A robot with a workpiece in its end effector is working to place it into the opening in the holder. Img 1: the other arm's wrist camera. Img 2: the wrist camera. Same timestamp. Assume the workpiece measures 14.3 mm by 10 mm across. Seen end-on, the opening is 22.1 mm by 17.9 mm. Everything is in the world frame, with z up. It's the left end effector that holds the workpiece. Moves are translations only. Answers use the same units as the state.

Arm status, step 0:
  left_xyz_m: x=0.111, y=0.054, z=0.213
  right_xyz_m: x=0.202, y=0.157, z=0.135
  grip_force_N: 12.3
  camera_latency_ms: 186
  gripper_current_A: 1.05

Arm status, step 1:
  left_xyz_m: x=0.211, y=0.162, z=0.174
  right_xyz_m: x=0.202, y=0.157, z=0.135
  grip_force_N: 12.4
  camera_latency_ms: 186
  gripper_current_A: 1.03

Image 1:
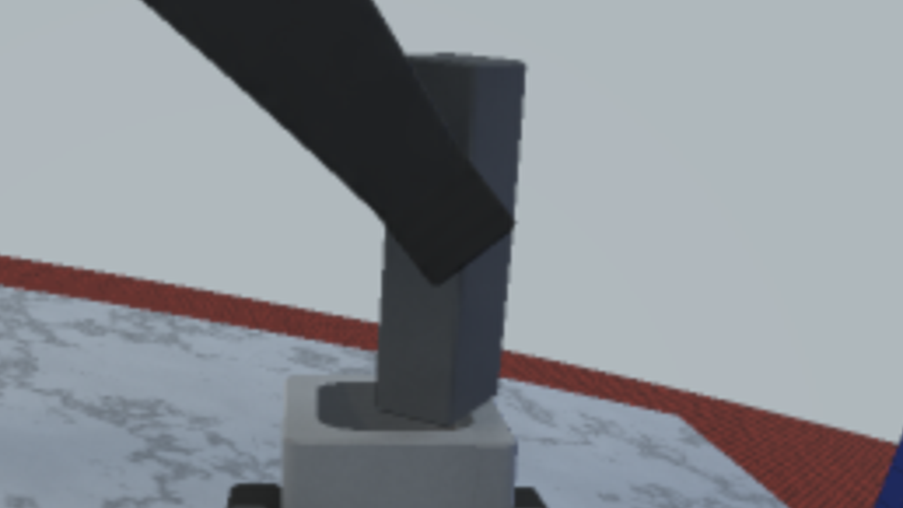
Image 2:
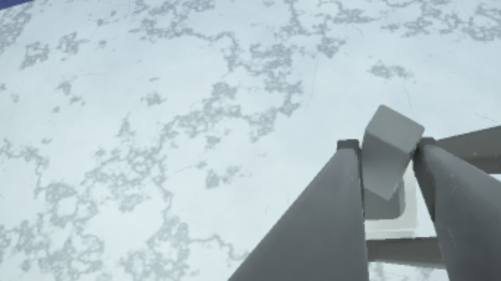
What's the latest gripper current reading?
1.03 A

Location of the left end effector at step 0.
x=0.111, y=0.054, z=0.213
